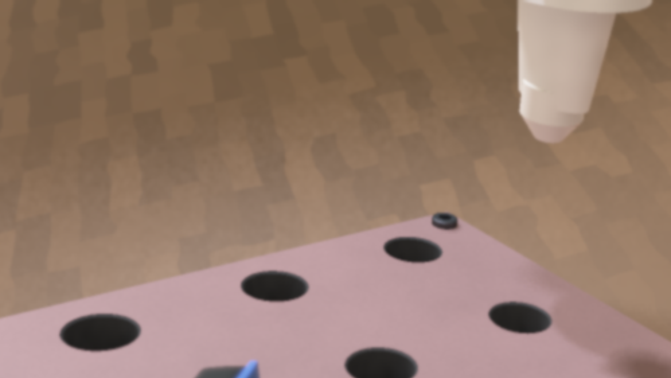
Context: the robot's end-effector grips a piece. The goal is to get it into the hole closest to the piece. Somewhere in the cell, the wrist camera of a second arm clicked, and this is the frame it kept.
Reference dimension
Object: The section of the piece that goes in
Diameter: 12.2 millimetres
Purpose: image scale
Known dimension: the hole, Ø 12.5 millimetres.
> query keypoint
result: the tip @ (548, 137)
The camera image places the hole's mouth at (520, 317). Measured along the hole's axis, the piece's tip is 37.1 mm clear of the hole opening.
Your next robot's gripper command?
Tilt the piece's back end 2° to the far side, pivoting on its tip. Shift the piece 5.3 mm to the near side. Then guide it straight in.
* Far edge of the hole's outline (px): (522, 303)
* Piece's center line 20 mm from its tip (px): (562, 32)
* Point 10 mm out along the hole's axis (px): (526, 274)
